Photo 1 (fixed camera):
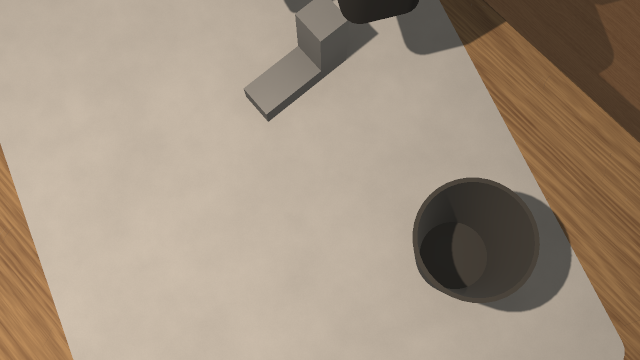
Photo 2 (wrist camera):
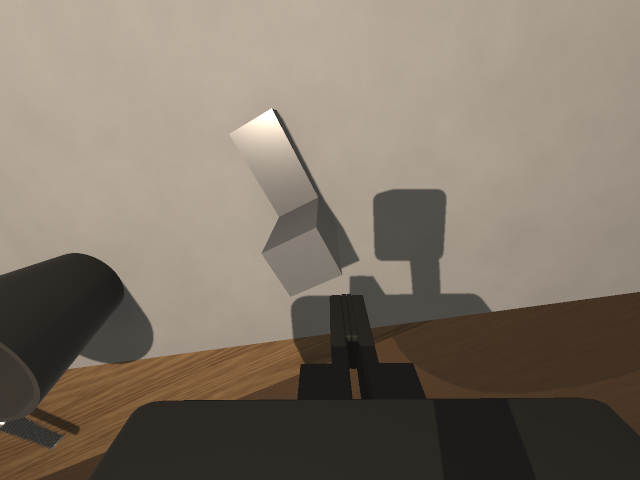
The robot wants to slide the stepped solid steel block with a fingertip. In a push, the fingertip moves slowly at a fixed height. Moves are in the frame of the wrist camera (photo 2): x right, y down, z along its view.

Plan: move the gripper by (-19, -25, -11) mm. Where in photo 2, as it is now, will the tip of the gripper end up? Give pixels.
(307, 261)

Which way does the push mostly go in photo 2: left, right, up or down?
up

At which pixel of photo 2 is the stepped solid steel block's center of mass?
(296, 210)

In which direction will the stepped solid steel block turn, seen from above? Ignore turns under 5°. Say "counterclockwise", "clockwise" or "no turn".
no turn
